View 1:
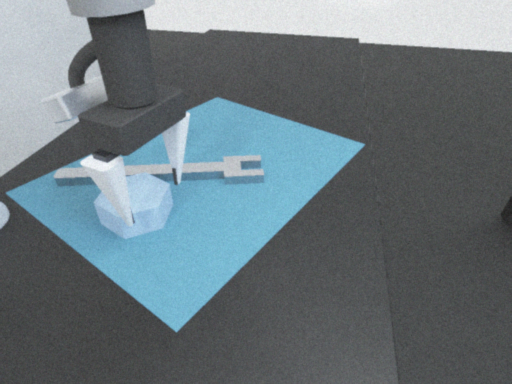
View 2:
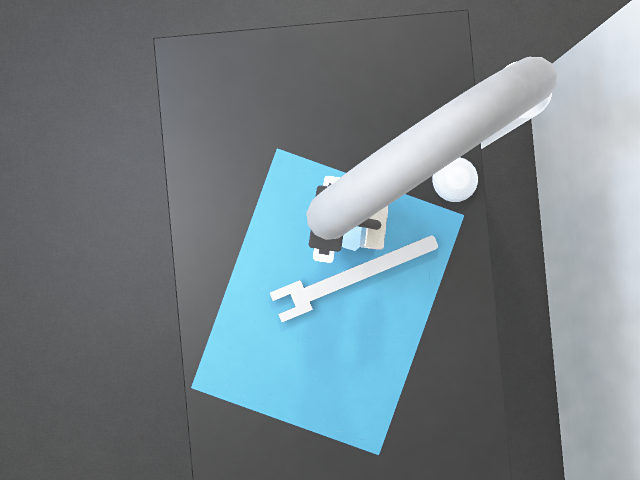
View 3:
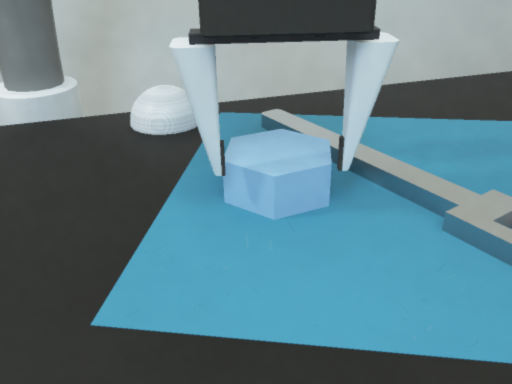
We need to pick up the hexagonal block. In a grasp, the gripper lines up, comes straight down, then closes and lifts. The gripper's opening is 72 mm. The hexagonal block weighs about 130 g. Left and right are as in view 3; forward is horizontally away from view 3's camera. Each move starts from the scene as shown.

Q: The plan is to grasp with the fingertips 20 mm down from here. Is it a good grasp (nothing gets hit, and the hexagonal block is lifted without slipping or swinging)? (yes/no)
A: no

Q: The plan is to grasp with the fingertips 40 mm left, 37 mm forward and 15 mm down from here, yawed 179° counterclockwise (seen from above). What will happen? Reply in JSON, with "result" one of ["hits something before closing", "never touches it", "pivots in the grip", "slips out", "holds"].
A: {"result": "hits something before closing"}

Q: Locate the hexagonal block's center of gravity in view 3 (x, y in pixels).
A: (278, 170)

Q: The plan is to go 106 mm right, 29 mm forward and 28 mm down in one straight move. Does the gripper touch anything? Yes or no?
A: Yes

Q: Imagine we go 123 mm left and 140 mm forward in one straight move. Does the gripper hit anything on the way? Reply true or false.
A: true
